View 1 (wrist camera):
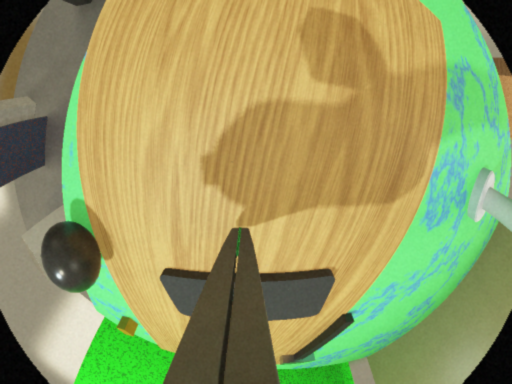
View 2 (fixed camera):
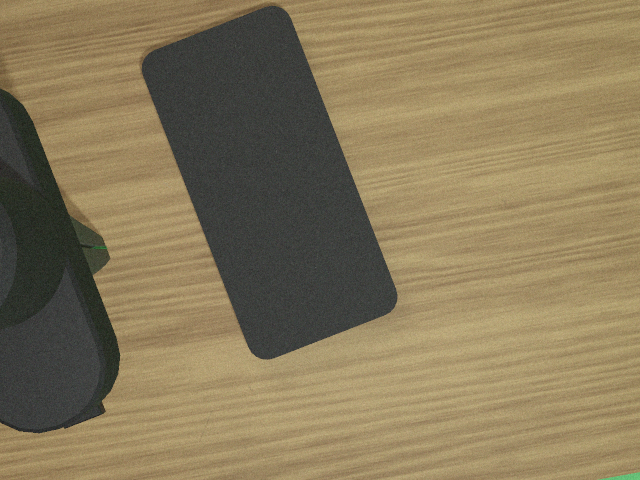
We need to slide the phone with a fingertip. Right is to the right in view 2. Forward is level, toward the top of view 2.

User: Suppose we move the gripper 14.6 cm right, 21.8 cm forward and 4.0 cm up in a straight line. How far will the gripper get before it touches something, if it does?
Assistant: All the way
